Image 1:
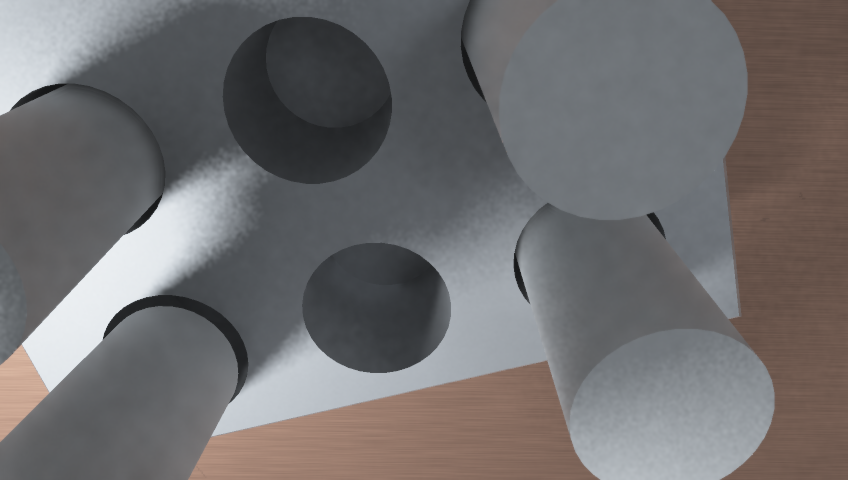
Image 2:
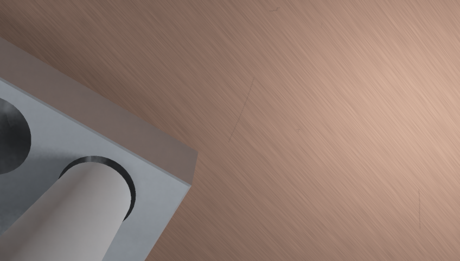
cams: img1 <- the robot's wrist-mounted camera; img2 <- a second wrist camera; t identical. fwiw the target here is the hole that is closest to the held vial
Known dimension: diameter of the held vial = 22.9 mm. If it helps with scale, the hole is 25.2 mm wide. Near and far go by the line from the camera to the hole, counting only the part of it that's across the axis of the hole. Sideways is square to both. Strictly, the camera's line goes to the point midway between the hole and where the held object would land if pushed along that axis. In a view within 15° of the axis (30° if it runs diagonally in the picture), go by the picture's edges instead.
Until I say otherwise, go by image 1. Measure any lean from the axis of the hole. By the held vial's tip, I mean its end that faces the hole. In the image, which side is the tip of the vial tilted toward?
Right
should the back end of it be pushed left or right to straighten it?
right
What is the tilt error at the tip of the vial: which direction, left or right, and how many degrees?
Right, 5°
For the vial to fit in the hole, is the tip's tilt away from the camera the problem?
Yes
